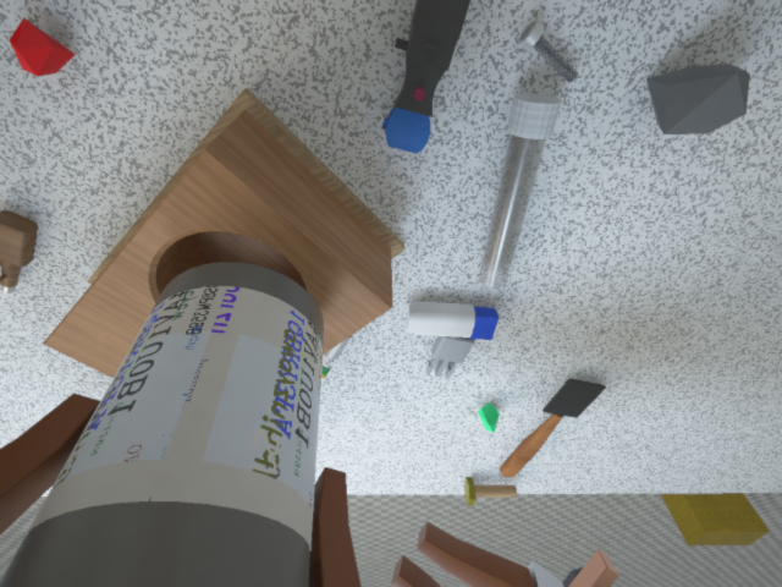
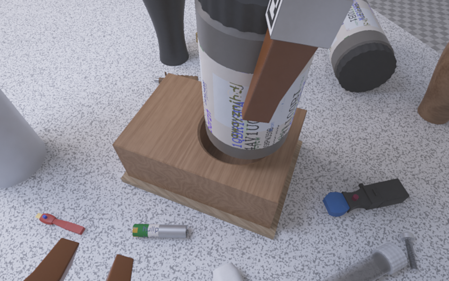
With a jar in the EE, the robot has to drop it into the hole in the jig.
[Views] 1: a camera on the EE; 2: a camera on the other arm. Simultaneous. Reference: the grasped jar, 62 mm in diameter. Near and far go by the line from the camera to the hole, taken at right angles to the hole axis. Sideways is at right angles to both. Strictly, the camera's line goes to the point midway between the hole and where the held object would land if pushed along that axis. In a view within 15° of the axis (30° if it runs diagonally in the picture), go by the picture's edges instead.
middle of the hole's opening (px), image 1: (233, 299)
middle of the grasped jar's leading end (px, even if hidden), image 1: (245, 323)
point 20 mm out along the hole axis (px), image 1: (218, 331)
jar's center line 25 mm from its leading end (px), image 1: (231, 373)
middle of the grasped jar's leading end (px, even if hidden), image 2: (246, 125)
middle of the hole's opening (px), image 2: (238, 130)
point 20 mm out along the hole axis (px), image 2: (239, 113)
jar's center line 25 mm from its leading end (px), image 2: (249, 103)
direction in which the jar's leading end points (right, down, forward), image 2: [0.00, 0.53, 0.85]
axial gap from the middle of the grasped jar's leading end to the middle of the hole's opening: 17 mm
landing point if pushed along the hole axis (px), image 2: (245, 138)
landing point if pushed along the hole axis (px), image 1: (255, 297)

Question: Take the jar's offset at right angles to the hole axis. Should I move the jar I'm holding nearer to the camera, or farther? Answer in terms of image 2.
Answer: I should move it farther.

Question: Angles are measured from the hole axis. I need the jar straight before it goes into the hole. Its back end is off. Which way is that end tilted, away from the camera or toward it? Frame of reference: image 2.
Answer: Toward the camera.

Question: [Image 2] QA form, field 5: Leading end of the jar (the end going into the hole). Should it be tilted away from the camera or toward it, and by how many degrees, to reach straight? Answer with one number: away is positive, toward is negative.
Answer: -4.1°

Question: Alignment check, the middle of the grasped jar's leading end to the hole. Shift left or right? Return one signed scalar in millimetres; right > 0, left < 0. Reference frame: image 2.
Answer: -6
